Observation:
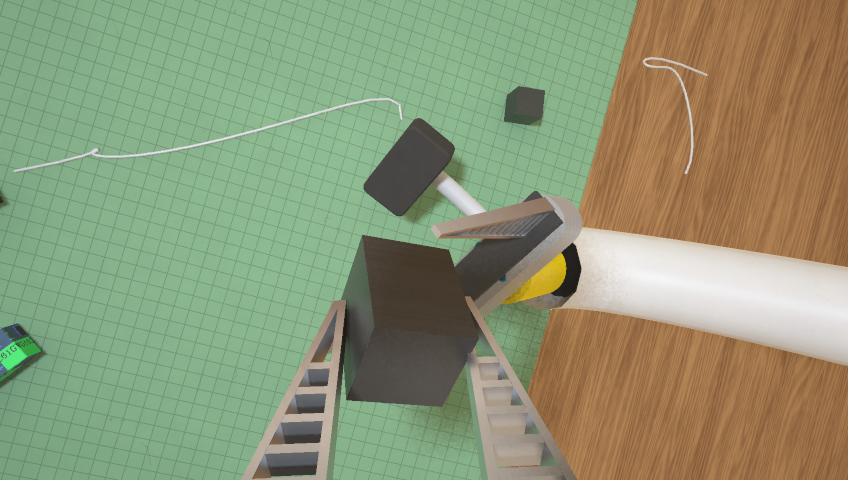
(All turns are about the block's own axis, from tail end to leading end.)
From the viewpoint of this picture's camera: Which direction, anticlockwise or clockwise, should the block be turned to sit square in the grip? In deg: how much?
19° anticlockwise
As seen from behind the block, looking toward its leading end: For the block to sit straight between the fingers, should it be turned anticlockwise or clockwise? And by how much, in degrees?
19° anticlockwise
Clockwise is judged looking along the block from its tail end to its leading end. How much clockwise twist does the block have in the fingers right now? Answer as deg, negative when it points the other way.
+19
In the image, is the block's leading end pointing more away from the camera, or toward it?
Away
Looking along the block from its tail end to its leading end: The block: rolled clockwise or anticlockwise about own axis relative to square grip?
Clockwise
